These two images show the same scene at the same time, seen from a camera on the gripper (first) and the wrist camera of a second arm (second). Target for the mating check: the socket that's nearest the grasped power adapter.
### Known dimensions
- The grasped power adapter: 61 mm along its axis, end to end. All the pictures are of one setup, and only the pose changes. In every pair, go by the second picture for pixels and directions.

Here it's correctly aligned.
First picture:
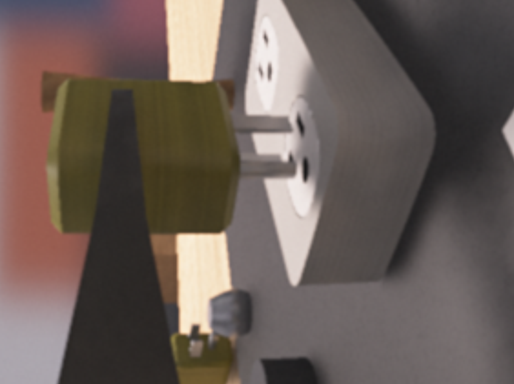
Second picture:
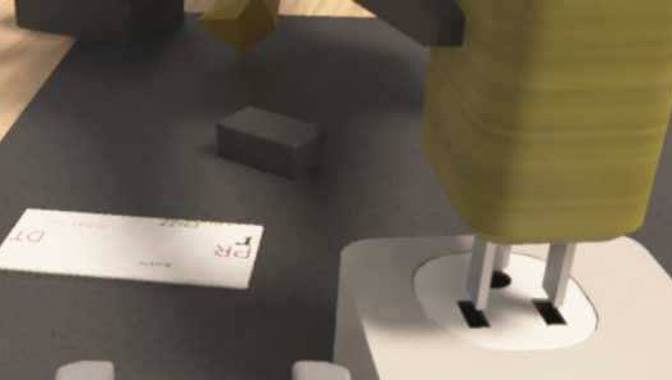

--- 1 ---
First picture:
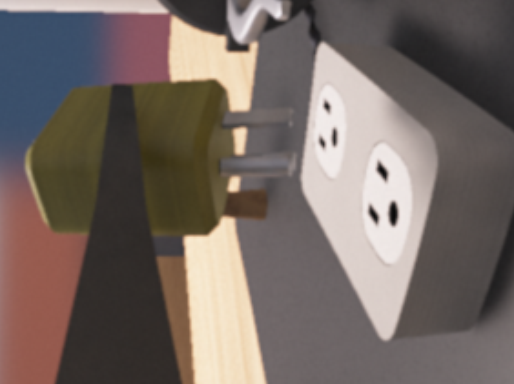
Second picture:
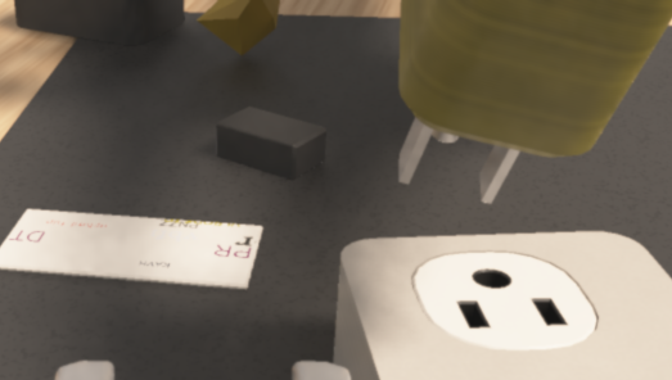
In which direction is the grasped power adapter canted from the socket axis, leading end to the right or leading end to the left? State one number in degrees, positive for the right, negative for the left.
-15.3
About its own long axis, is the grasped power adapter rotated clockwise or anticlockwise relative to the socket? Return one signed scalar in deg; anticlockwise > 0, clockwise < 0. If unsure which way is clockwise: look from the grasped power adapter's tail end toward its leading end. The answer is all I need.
-9.5
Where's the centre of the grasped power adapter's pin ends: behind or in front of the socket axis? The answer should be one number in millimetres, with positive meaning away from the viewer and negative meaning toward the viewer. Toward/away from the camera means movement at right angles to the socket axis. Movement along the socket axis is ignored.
-6
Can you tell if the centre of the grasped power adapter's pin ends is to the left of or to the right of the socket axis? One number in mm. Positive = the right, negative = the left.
-12
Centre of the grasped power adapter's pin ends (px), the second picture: [443, 158]

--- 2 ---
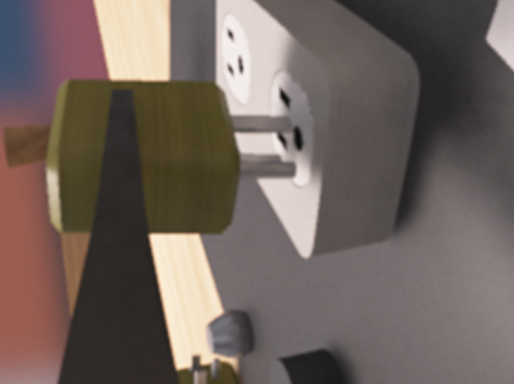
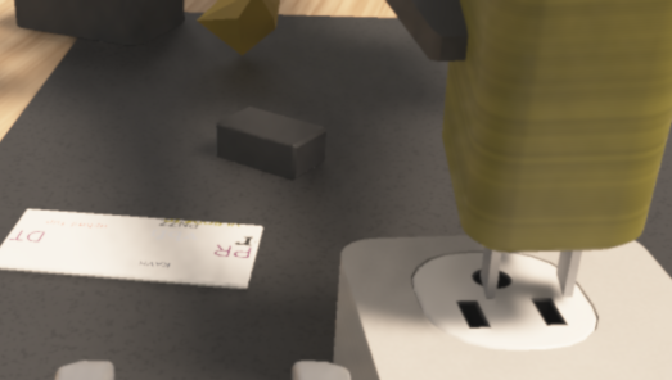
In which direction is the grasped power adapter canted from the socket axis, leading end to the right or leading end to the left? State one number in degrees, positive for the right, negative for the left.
1.0
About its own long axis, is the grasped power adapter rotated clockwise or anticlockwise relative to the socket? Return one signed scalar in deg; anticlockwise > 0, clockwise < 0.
-6.8
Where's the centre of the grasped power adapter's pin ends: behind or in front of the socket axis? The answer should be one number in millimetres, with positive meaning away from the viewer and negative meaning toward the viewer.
7
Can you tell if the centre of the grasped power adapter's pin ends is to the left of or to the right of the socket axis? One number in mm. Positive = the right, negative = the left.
2
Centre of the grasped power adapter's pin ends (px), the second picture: [520, 268]
